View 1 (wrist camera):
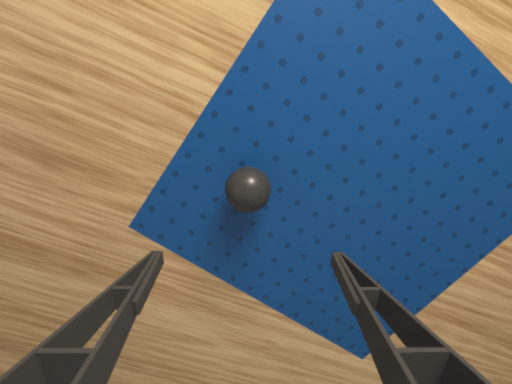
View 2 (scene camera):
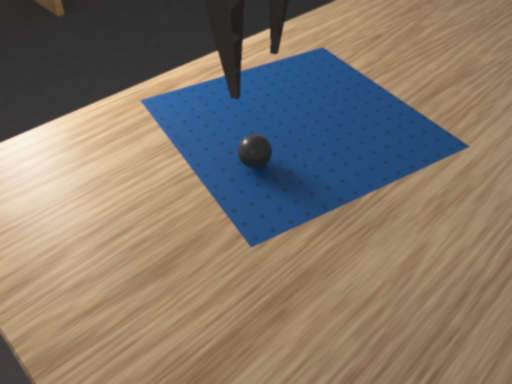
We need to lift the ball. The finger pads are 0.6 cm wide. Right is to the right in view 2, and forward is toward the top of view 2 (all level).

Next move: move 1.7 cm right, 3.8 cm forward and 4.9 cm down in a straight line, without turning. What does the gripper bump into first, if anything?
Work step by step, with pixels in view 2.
Path of the gripper's tip: [256, 73] to [272, 98]
Height above the table: 10.0 cm to 5.2 cm
Nothing is in the way.
Answer: Nothing
